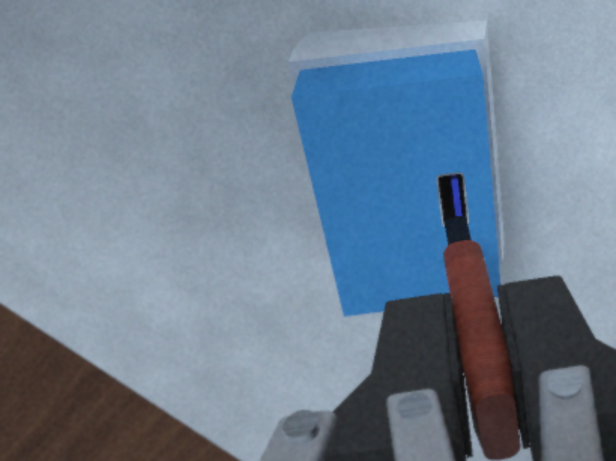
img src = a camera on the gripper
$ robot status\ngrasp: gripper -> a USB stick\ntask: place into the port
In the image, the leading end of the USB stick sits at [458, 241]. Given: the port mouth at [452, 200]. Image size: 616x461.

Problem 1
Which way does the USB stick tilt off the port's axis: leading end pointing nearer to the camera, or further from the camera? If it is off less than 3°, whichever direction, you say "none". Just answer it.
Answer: none

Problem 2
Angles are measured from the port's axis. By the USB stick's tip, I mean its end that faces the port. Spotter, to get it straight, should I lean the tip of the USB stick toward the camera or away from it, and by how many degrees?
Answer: Away from the camera, 2°

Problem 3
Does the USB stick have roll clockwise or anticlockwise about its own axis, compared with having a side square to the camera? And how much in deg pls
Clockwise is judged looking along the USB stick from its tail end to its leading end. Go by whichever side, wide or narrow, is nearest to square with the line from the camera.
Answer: clockwise, 3°

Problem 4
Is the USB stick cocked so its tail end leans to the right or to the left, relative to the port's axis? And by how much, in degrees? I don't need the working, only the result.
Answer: right, 3°

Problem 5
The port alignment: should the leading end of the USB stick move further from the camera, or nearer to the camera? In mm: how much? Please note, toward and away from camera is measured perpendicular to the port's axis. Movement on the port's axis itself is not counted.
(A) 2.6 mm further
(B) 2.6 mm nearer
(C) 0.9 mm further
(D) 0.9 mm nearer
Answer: B

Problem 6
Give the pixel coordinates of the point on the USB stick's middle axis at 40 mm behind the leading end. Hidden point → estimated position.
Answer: [490, 391]

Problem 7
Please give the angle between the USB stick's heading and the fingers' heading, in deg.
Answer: 3°

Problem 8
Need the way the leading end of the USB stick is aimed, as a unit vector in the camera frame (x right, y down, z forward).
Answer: [-0.14, -0.52, 0.84]

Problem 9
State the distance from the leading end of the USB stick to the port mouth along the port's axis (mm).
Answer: 11.9 mm

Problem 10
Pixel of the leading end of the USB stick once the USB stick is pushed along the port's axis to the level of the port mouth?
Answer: [454, 210]
